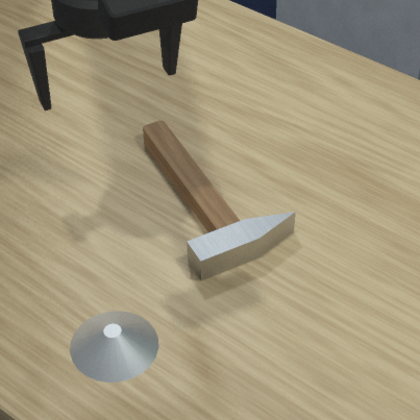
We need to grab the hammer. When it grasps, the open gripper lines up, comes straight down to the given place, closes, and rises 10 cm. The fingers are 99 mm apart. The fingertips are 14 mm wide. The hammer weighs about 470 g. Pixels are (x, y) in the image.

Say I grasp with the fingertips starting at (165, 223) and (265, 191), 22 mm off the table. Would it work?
No
